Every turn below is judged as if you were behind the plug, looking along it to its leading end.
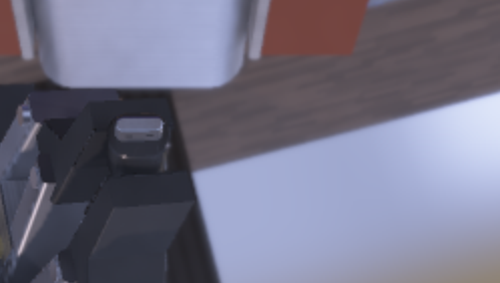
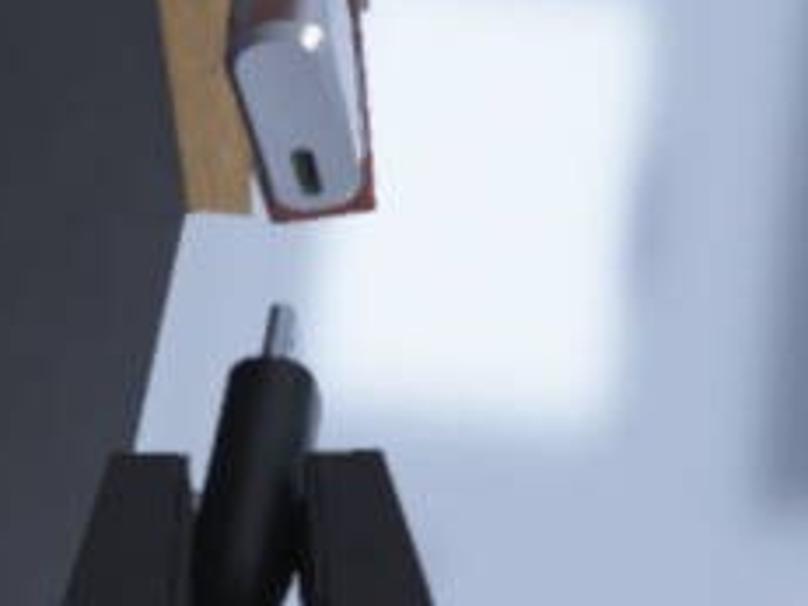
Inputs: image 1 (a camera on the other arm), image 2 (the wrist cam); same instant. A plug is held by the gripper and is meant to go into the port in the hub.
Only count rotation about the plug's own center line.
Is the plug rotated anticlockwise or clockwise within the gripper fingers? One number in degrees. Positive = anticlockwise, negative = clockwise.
12

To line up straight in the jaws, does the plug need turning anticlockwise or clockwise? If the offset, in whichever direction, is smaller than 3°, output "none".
Clockwise
